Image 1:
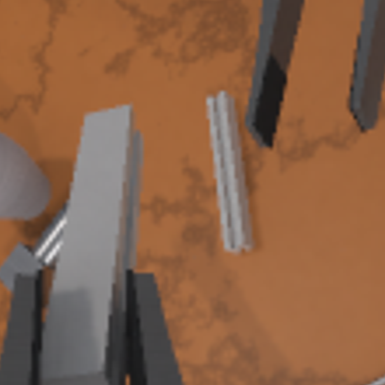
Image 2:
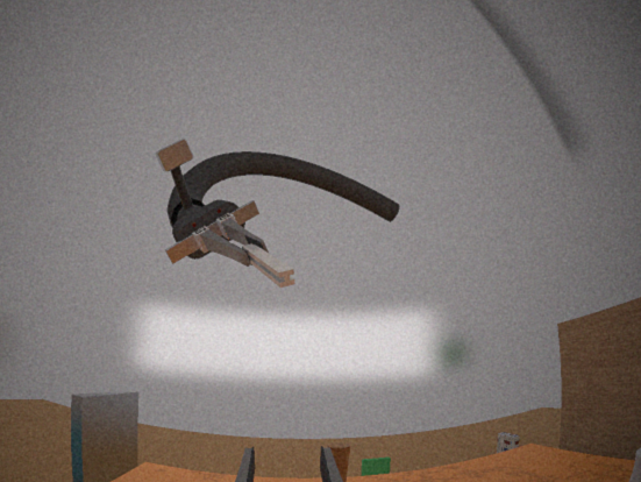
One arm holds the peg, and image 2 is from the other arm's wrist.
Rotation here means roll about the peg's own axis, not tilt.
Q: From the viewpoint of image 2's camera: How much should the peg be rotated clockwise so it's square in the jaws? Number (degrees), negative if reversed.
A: -18
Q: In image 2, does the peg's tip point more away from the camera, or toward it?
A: toward
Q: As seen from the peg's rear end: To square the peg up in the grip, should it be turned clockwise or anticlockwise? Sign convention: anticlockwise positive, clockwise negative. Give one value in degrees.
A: -18
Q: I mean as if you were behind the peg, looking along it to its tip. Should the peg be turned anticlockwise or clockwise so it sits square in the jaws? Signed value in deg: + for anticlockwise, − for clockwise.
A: -18
